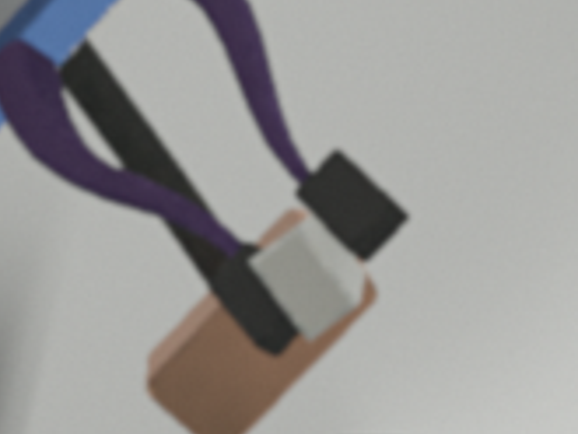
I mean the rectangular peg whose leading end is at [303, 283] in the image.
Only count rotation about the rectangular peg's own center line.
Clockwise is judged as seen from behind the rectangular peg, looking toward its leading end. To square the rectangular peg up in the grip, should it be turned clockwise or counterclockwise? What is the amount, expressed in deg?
9.6° clockwise

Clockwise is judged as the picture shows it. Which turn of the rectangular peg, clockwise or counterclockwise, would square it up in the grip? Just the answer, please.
counterclockwise

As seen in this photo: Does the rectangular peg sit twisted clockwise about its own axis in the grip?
yes
